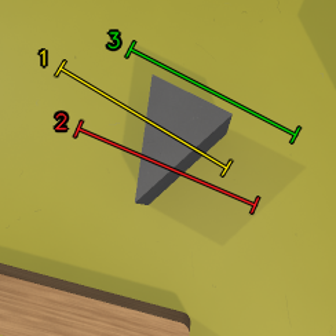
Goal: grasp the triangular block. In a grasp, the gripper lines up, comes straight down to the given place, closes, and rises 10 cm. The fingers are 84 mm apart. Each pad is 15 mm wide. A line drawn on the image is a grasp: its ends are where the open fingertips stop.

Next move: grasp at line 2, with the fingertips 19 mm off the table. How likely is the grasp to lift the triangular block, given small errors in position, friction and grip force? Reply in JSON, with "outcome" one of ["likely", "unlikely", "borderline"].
{"outcome": "likely"}
